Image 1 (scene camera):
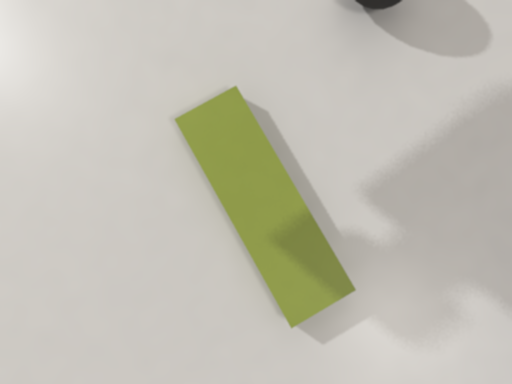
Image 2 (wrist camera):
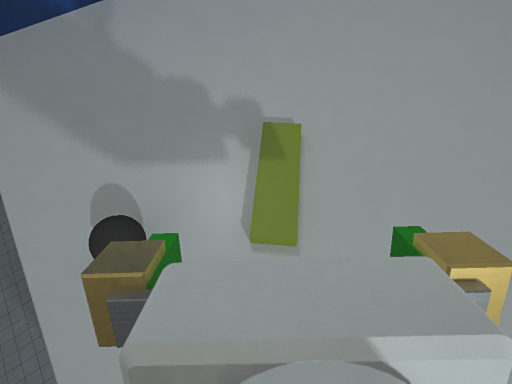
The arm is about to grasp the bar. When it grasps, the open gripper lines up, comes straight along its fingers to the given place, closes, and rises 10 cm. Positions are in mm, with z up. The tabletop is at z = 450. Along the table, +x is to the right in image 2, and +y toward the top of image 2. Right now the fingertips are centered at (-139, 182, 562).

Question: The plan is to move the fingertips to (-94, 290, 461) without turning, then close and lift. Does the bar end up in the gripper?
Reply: No.

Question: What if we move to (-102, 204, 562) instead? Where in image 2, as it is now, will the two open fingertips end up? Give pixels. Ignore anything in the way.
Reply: (256, 210) and (452, 205)

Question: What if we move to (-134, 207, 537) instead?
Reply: (204, 226) and (374, 221)

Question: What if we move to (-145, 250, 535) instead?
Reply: (194, 169) and (345, 164)

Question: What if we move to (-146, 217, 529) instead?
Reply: (189, 217) and (349, 212)
